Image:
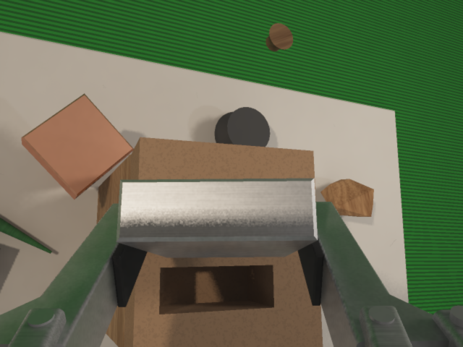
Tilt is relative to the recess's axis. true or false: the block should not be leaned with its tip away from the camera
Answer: true
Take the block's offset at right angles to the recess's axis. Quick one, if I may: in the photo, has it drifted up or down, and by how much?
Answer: Up, 20.4 mm
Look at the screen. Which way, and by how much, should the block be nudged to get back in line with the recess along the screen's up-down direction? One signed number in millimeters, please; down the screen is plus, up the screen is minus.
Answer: +20.4 mm
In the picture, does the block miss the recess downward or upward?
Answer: It misses upward in the picture.
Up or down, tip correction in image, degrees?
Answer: Up 2°
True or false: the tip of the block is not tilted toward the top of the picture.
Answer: True
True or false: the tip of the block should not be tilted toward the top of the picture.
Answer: False
